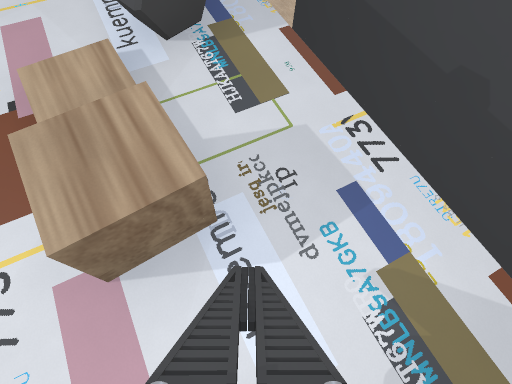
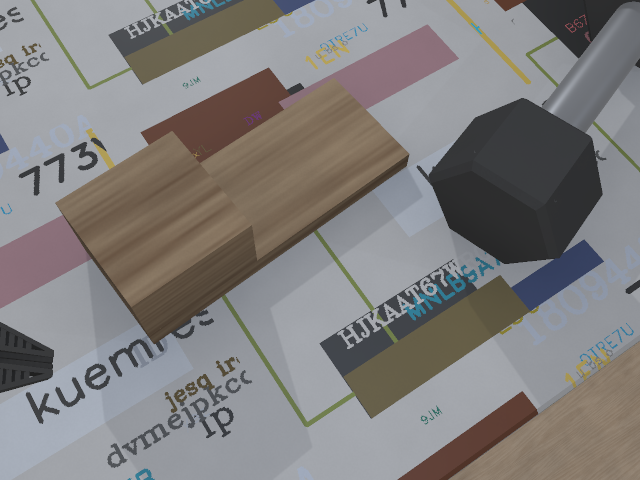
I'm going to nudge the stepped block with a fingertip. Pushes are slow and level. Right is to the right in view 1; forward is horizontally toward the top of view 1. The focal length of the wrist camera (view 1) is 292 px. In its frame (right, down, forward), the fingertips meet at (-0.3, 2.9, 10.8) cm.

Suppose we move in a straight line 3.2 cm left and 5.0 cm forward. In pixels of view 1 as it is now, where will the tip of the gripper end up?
(177, 155)

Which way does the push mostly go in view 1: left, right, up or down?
up

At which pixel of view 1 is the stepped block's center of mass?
(114, 156)

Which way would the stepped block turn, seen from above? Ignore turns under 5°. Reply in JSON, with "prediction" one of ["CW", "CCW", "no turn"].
{"prediction": "CCW"}

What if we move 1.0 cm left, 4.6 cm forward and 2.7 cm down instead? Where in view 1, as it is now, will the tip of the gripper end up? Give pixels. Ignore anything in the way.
(229, 192)

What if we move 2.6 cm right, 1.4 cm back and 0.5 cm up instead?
(325, 309)
